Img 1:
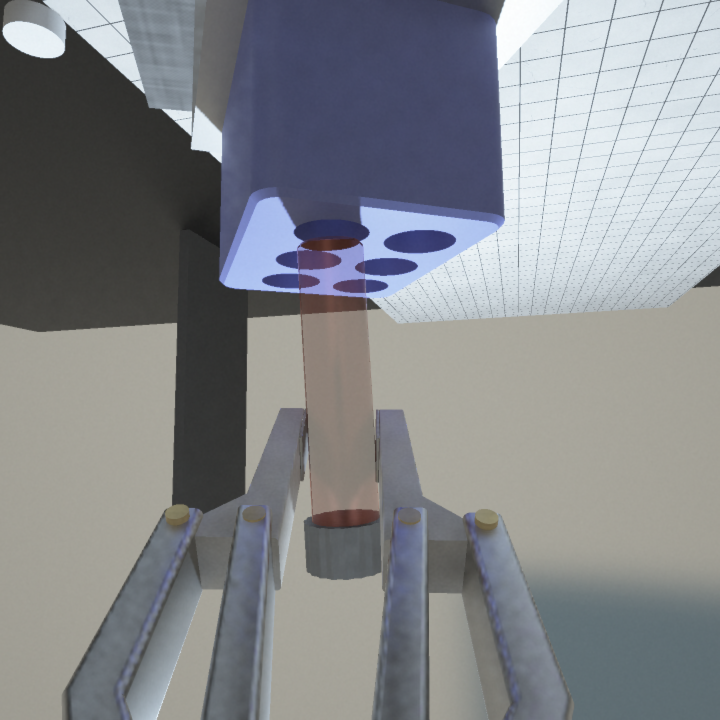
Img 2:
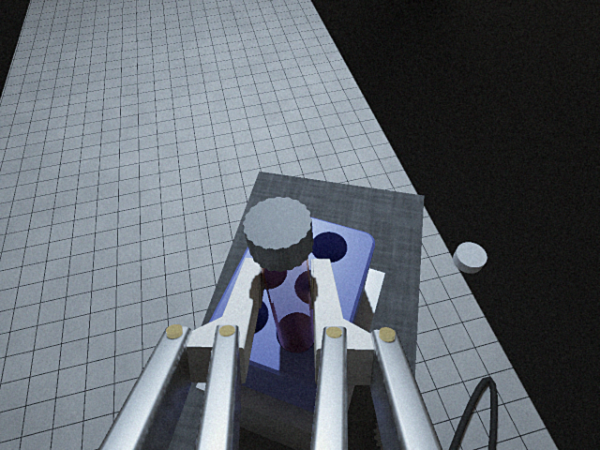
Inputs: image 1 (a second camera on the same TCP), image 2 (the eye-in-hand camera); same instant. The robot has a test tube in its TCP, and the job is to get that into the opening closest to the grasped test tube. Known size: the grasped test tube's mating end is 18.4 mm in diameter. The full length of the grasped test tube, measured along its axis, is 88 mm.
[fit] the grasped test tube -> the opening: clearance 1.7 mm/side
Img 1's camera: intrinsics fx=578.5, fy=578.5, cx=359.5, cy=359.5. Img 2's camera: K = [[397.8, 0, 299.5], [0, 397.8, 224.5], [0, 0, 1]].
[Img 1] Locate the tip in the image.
(329, 243)

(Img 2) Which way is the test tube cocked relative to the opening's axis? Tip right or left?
Right

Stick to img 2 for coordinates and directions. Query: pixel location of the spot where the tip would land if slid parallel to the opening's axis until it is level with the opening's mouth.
(297, 339)

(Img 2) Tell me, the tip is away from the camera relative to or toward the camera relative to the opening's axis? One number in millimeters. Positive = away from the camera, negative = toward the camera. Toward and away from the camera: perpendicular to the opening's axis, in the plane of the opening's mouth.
-3.7

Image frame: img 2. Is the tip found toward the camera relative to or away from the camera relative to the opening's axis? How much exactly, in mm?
3.7 mm toward

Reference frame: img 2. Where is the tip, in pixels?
(297, 336)

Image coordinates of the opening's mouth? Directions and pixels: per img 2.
(296, 332)

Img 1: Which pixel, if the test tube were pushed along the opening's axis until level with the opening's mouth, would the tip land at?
(329, 228)

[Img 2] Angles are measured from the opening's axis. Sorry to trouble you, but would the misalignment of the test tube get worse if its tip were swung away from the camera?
No

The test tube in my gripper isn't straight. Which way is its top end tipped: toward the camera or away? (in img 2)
Away from the camera.

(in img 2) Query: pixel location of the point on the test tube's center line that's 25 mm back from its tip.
(293, 312)

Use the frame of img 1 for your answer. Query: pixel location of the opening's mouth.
(331, 233)

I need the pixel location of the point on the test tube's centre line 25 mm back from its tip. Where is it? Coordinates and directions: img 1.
(335, 333)

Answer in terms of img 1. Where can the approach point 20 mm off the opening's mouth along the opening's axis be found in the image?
(332, 302)

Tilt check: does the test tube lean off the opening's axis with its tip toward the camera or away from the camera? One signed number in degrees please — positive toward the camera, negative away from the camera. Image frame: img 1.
4.5

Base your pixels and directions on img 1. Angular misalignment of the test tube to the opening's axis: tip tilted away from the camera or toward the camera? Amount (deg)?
4.5 degrees toward
